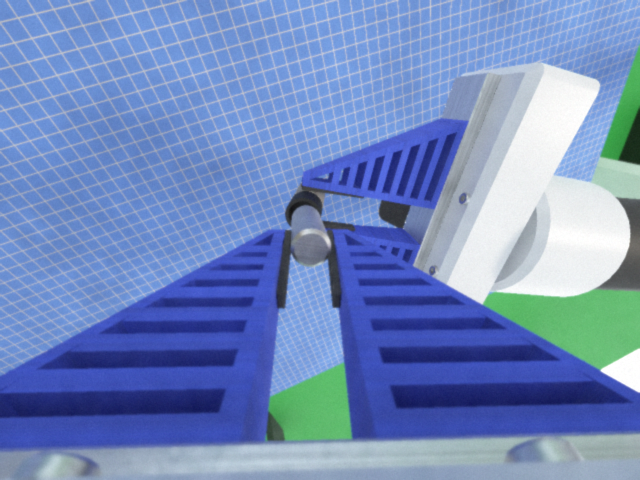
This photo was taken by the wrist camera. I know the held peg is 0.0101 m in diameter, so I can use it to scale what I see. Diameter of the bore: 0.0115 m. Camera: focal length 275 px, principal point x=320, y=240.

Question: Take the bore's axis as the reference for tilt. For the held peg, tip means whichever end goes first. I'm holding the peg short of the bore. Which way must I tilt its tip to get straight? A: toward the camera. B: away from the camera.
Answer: A
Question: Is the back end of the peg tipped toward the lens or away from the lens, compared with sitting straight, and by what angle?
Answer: Toward the lens, 9°
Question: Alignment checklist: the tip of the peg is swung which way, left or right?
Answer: left
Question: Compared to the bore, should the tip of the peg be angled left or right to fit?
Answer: Right.
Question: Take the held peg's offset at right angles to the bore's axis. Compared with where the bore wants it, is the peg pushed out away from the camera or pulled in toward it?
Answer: Pulled in
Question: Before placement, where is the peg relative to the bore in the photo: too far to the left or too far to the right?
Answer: It's too far to the right.
